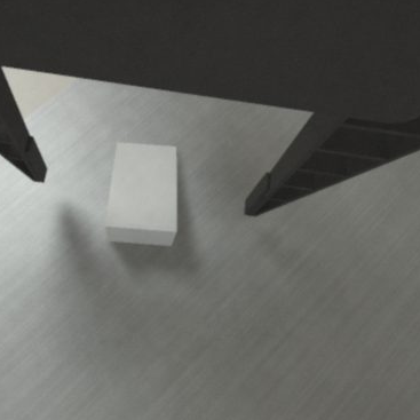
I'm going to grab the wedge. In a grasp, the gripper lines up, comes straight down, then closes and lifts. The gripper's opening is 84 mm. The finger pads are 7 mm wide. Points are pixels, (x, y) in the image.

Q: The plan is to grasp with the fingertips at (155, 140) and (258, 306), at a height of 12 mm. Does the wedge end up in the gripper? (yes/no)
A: no
